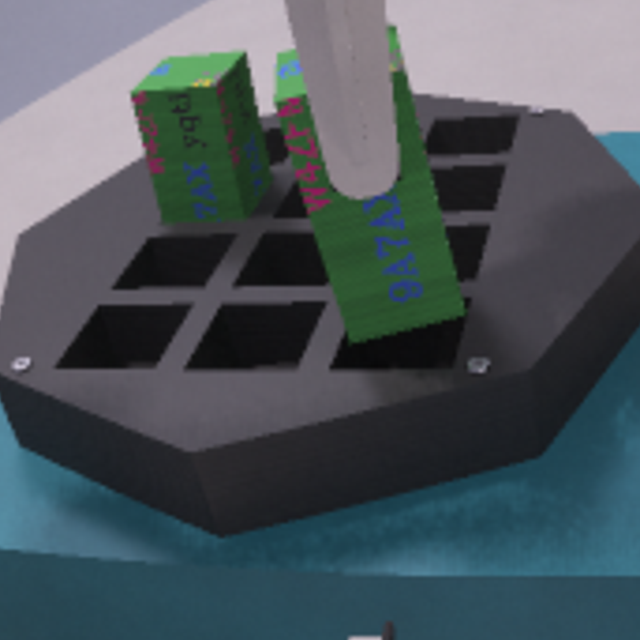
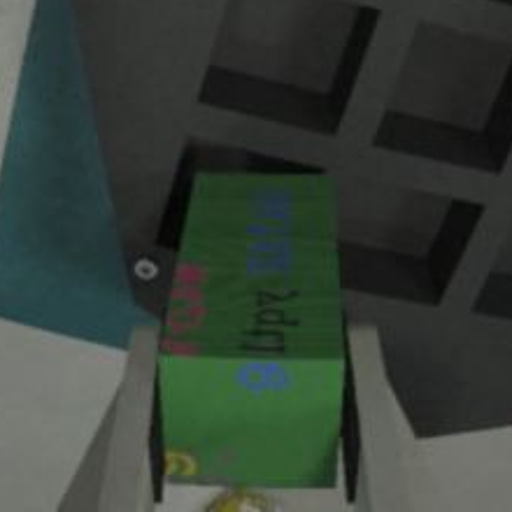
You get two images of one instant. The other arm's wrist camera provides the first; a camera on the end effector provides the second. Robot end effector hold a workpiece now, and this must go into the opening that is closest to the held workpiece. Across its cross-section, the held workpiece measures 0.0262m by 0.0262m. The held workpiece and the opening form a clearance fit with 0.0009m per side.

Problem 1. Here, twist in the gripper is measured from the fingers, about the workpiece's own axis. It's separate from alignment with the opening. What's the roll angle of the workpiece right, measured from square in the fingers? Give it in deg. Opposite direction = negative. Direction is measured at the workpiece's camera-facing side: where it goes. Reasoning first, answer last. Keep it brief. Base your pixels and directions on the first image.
Across its leading end, its midline runs from [347, 310] to [458, 282]
Square in the fingers, that would run from [347, 310] to [458, 282]
So it's rolled about 0°
So: 0
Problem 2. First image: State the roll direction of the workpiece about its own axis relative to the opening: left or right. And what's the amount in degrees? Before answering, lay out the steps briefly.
Across its leading end, its midline runs from [347, 310] to [458, 282]
Matched to the opening, that would run from [348, 301] to [458, 291]
So it's rolled about 16° right
So: 16° right
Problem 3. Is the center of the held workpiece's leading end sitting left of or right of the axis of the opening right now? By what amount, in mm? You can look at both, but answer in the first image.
1.6 mm right
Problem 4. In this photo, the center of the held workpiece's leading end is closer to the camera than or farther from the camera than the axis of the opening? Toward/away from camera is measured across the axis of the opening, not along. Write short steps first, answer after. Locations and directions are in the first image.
The first image: leading end at [402, 296], opening at [402, 333]
The second image: leading end at [263, 232], opening at [236, 208]
Let g be the gap along the axis, d the offset away from the first image's camera, and s the offset to the right in the first image
s ≈ 1.6 mm
In the first image it looks 8.1 mm out along the axis: 0.84 g + 0.54 d = 8.1
In the second image it looks 5.5 mm across the axis (right is positive): 1.0 d + 0.05 s = 5.5
Solving: g = 6.2 mm, d = 5.4 mm
So: farther
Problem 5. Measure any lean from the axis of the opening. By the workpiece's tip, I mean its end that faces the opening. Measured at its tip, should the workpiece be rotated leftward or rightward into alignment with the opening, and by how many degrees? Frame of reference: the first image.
Leftward, 5°
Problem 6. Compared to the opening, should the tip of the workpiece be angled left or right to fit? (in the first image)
Left.
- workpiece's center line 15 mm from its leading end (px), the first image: [387, 241]
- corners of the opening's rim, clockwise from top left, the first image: [357, 300], [471, 297], [453, 369], [328, 370]
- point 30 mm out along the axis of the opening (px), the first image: [380, 216]
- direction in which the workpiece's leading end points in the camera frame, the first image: [0.16, 0.85, 0.51]
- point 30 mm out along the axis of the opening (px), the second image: [234, 300]
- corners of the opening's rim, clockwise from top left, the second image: [186, 134], [323, 168], [282, 275], [153, 245]
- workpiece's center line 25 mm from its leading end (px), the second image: [259, 302]
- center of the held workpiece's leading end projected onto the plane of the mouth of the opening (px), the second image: [263, 215]
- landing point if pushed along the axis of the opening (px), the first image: [407, 319]
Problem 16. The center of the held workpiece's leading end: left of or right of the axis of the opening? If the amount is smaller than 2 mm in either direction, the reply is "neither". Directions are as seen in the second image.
right
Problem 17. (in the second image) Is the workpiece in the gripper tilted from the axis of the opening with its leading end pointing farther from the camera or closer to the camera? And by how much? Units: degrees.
5° farther
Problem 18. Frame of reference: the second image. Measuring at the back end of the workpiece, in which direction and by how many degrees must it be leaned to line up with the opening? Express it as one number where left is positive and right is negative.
-2°
